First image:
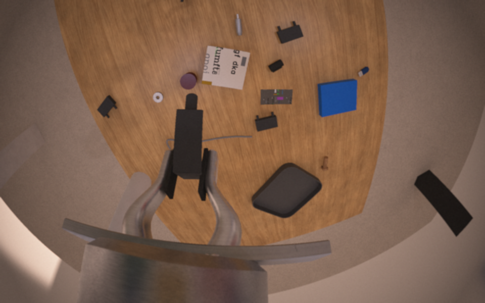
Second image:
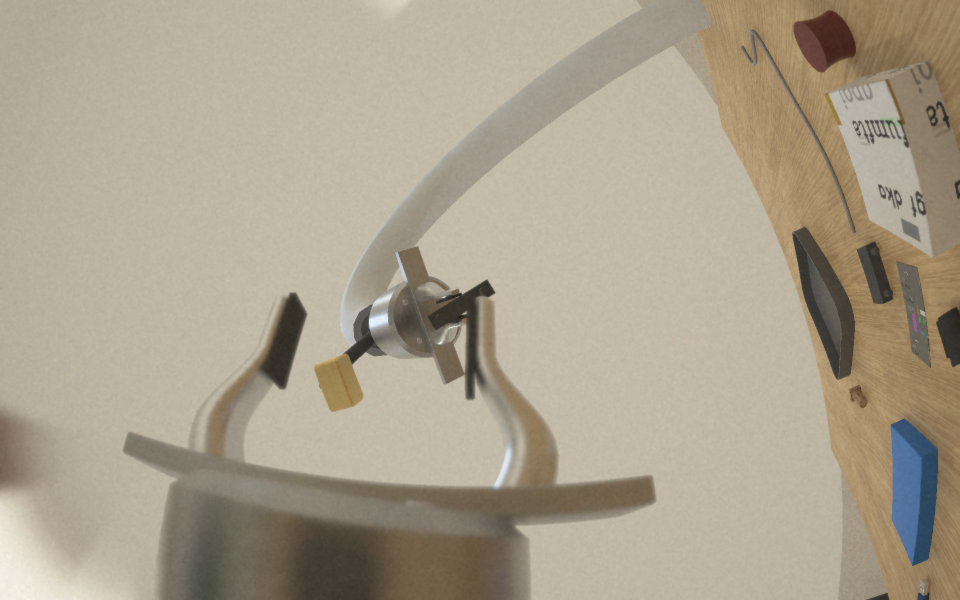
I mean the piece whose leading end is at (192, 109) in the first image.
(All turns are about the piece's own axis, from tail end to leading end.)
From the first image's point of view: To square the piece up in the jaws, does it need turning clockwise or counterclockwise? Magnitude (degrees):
Counterclockwise, 11.8°
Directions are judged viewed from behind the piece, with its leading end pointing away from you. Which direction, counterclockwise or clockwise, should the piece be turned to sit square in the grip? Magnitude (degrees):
Counterclockwise, 11.8°
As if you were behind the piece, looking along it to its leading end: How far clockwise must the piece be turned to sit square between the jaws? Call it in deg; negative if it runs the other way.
-11.8
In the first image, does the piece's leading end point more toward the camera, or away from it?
Away
